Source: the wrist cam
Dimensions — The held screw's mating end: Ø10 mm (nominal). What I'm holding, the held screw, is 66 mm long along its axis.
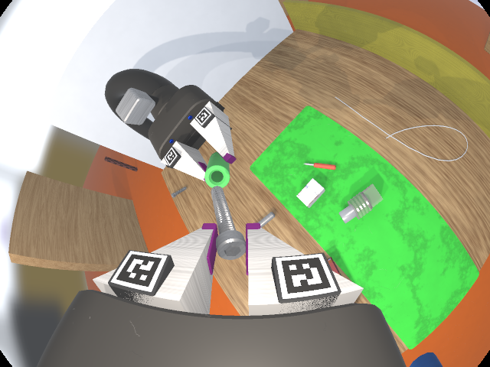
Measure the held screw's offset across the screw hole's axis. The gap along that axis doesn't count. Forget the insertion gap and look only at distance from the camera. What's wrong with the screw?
Too far from the camera.

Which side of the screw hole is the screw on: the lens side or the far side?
the far side

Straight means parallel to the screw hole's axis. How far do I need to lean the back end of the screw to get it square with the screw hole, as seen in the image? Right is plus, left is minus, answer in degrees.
-9°

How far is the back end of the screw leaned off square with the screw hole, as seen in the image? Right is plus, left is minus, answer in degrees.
9°
